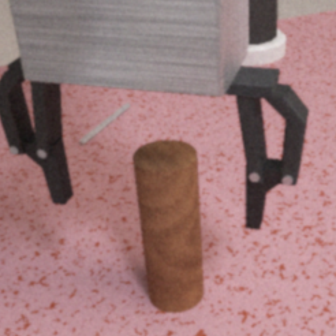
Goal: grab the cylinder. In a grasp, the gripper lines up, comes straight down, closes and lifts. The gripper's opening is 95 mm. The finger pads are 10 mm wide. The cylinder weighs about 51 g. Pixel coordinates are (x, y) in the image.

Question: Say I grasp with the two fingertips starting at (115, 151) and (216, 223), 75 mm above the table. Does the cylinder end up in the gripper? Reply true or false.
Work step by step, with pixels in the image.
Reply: Way in: clear.
The fingers overlap it by 22 mm from their tips.
Width at the pads: 34 mm
Once gripped, the pads press on it head-on.
Weight: about 51 g
Center of mass: (171, 229), 1 mm horizontally from the middle of where it's gripped
The pads can hold that.
Answer: true
